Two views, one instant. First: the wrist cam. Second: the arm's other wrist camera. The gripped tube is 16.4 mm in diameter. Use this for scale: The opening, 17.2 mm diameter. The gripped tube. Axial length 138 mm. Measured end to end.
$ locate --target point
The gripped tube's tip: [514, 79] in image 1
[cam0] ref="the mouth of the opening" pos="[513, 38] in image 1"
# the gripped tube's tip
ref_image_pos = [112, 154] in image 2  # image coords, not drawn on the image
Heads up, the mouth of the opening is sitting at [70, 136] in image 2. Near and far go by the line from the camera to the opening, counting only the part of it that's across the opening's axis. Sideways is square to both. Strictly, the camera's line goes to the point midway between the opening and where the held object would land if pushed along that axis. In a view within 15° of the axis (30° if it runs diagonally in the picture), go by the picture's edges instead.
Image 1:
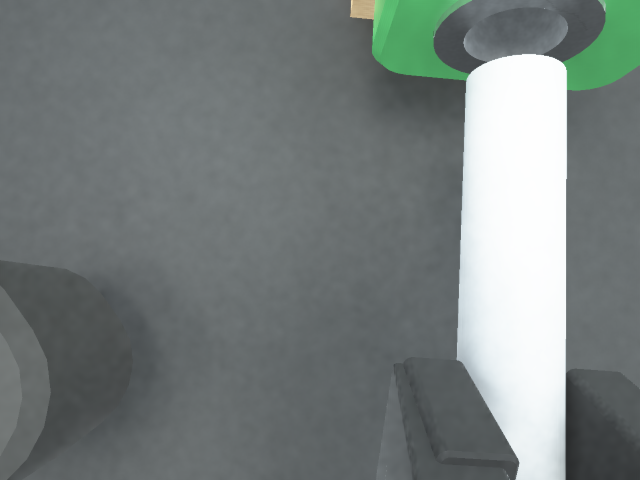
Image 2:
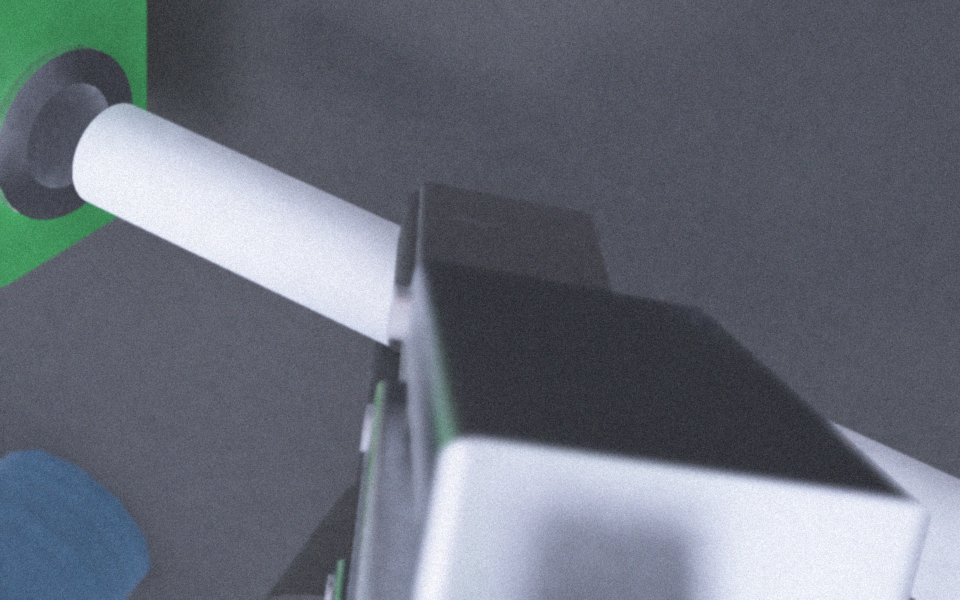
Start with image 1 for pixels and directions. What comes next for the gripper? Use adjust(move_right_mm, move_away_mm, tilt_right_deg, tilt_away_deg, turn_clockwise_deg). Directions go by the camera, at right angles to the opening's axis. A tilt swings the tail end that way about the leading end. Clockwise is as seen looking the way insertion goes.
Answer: adjust(-0.2, -0.2, 0, 0, 0)

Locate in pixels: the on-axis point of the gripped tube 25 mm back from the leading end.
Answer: [511, 217]

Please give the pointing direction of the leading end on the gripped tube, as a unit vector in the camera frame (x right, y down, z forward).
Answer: [0.07, -0.99, 0.13]

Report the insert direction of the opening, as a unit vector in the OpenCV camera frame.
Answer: [0.07, -0.99, 0.13]

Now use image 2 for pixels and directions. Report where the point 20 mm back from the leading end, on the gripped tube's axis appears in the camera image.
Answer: [222, 205]

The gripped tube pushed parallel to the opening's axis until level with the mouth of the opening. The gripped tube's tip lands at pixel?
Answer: [70, 134]

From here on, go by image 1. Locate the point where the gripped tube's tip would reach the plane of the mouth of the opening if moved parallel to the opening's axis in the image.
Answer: [515, 38]
